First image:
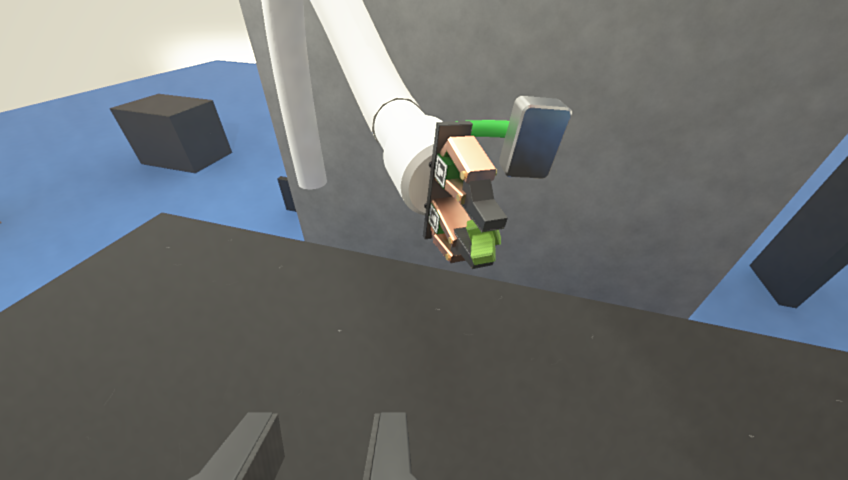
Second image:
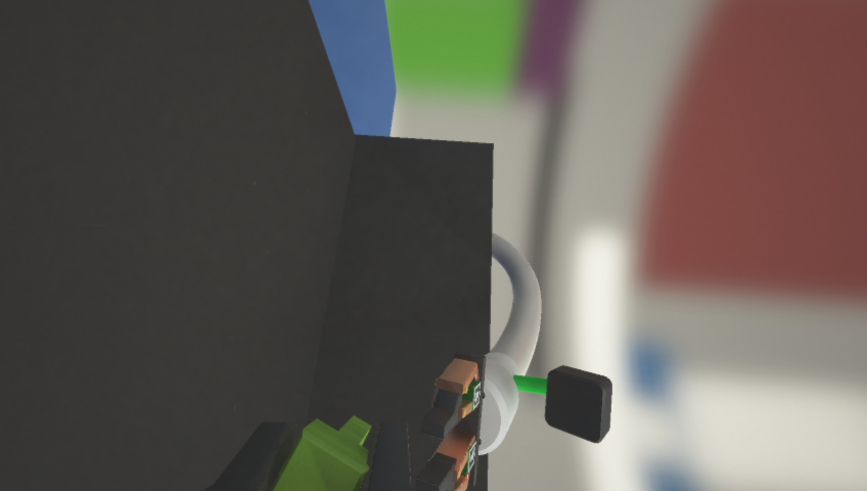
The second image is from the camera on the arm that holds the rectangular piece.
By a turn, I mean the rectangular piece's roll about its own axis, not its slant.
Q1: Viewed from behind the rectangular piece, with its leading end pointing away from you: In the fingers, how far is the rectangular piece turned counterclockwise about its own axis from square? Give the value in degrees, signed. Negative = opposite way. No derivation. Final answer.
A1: -27
